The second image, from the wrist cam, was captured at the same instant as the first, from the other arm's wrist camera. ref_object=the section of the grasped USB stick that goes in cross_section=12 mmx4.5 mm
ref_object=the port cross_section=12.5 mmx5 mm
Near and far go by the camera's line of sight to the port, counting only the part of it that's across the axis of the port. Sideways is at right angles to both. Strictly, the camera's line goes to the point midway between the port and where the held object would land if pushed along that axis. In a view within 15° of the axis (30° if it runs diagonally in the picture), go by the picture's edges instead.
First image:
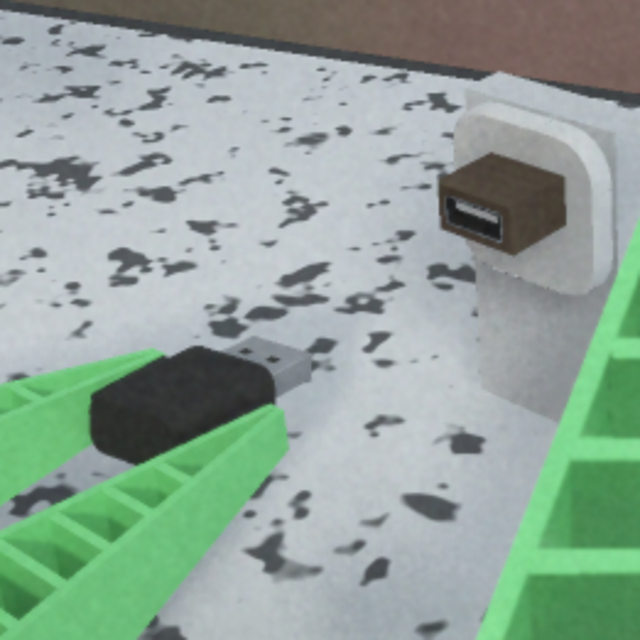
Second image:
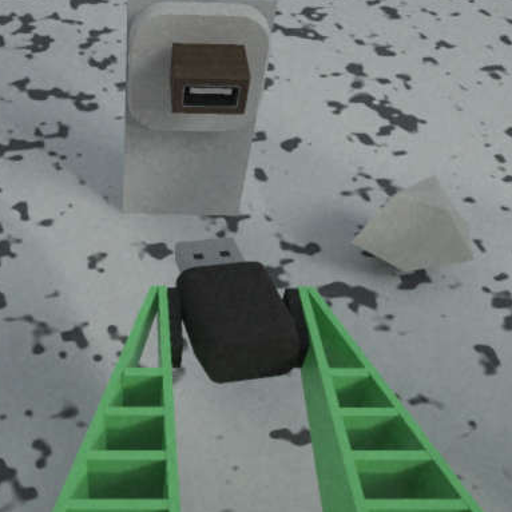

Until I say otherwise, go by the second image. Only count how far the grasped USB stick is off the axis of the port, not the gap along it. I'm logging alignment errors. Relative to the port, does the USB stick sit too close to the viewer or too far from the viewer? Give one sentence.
It sits too far from the viewer.
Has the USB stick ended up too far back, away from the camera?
Yes
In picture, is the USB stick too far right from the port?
No
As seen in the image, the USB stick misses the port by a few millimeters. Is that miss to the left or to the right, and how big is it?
To the left, 5.2 mm
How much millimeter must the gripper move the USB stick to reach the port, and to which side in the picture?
5.2 mm to the right
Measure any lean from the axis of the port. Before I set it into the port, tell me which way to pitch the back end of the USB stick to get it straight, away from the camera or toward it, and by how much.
Away from the camera by 7°
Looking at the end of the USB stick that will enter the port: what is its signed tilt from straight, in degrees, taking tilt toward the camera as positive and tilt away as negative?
-7°
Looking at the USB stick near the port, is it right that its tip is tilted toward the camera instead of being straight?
No
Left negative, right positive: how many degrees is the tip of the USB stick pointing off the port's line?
-11°
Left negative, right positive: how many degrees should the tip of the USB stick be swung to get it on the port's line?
11°
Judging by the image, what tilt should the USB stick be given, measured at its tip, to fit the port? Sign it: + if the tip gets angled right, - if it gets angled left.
11°
